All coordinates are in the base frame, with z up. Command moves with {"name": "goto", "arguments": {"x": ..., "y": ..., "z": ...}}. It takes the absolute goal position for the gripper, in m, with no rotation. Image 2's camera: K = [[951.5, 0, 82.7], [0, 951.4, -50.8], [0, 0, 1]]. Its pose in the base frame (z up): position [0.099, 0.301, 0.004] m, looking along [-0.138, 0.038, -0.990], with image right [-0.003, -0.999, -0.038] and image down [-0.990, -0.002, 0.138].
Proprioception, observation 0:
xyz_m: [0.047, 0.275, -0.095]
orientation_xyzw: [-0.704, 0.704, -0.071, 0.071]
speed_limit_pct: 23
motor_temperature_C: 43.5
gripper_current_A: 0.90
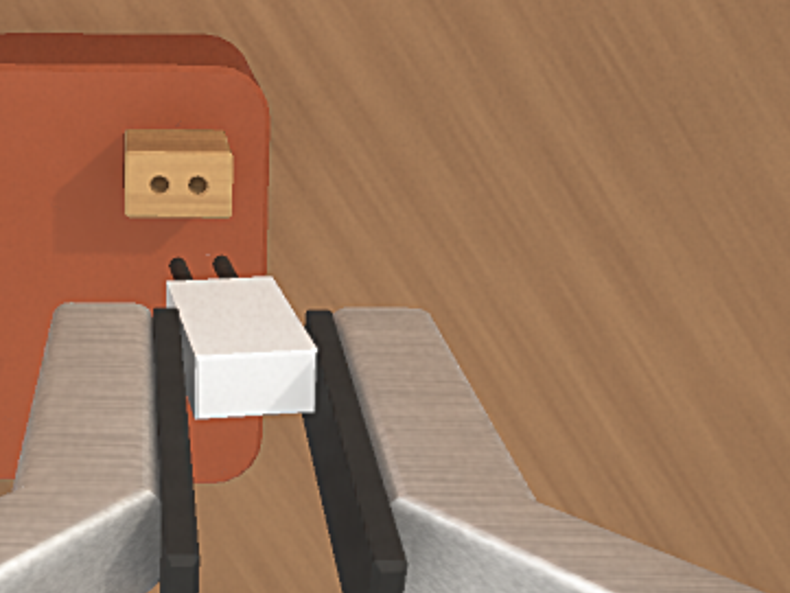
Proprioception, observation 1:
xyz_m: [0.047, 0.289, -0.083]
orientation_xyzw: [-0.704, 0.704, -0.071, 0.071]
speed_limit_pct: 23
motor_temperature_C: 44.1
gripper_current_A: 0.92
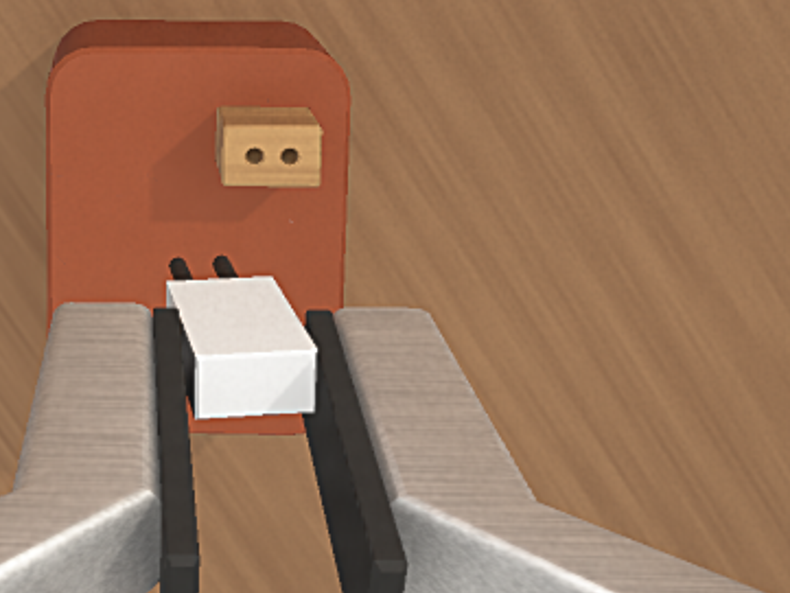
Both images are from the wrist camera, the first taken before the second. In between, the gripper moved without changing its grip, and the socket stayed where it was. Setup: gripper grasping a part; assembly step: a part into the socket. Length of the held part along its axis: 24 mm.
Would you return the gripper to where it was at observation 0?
{"name": "goto", "arguments": {"x": 0.047, "y": 0.275, "z": -0.095}}
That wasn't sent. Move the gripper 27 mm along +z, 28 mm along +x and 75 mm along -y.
{"name": "goto", "arguments": {"x": 0.075, "y": 0.214, "z": -0.056}}
